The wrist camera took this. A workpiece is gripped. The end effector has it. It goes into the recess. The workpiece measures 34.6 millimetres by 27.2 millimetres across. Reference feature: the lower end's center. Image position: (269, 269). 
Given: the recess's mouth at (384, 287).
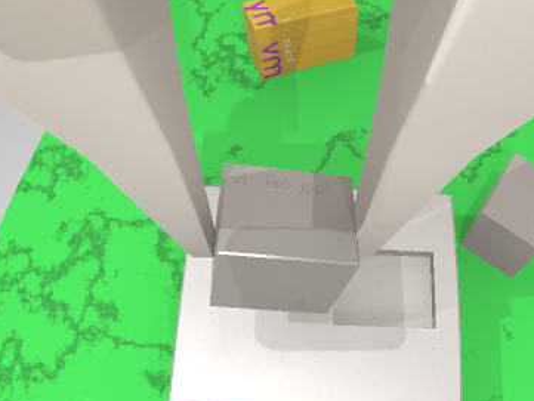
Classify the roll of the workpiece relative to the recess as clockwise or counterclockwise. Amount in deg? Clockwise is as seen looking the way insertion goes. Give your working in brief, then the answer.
Across its lower end, its midline runs from (213, 265) to (322, 273)
Matched to the recess, that would run from (214, 262) to (322, 276)
So it's rolled about 3° counterclockwise
Final answer: 3 degrees counterclockwise
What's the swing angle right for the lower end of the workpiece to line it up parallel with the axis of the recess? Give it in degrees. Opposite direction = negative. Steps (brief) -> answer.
Lower end at (269, 269)
30 mm back along its center line: (288, 215)
If it were straight, that would be at (259, 227)
The difference has a component of 26.4 px right
At about 3.96 px/mm, that's 26.4 / 3.96 = 6.7 mm
Its top leans asin(6.7 / 30) = 13° that way, so its lower end points left
Final answer: 13
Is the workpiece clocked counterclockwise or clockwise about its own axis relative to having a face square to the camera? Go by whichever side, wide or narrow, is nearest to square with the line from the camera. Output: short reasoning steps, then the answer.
Across its lower end, its midline runs from (213, 265) to (322, 273)
Square to the camera, that would run from (217, 251) to (321, 287)
So it's rolled about 17° counterclockwise
Final answer: counterclockwise
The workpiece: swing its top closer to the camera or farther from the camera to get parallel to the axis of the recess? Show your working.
If it were straight, the workpiece would be seen about 21° from end-on
It's seen about 29° from end-on
Its top leans 29 - 21 = 8° farther from the camera, so its lower end points closer to the camera
Final answer: closer
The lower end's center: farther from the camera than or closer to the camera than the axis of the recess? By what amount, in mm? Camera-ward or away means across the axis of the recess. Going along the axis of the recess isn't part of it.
5.7 mm closer
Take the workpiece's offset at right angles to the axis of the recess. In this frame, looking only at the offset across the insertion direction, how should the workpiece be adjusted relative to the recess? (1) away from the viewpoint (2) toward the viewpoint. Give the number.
1
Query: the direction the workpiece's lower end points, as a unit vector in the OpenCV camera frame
[-0.18, 0.43, 0.88]
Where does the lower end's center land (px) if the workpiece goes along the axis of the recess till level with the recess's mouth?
(274, 291)
